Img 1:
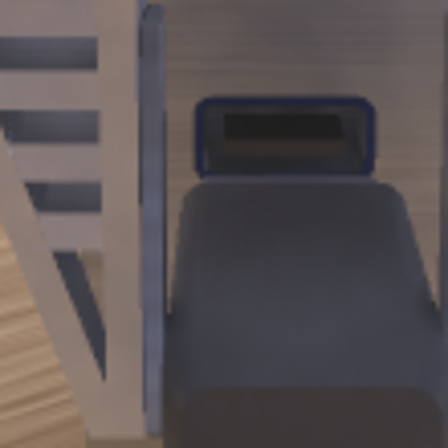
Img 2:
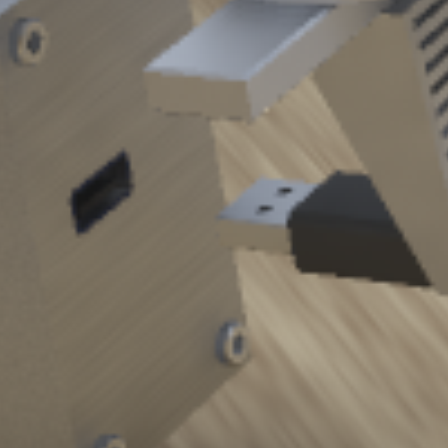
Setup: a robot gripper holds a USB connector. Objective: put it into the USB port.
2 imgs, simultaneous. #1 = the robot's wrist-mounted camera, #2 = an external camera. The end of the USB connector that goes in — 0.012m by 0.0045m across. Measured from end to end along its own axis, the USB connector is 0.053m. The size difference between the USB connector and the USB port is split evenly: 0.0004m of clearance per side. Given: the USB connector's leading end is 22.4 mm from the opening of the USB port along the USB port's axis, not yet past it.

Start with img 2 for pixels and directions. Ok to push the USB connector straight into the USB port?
Yes. It's lined up and straight, so slide it straight in.
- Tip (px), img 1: (289, 207)
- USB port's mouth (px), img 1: (284, 139)
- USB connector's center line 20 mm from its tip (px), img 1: (295, 283)
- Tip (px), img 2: (239, 211)
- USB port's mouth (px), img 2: (101, 192)
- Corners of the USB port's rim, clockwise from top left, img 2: (72, 196), (124, 154), (130, 188), (79, 231)
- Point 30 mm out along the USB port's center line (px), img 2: (287, 215)
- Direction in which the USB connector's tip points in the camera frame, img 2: [-0.89, -0.05, 0.45]
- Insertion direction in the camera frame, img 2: [-0.89, -0.05, 0.45]
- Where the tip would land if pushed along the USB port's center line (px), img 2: (102, 194)
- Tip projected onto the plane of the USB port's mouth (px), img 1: (284, 142)
